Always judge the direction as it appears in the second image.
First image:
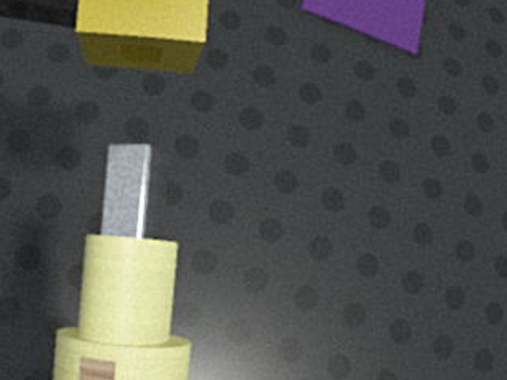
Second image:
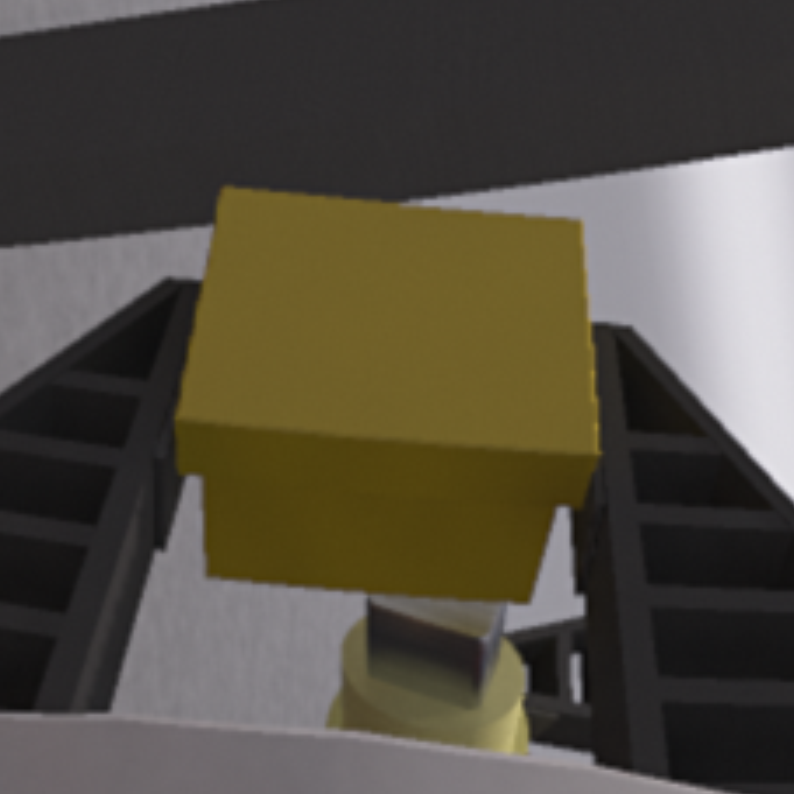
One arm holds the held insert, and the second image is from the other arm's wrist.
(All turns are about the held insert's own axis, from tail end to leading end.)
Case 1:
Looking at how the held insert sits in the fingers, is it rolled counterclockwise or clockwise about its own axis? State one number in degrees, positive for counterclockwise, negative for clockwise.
-18
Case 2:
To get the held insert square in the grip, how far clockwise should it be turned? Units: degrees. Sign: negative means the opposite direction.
-18
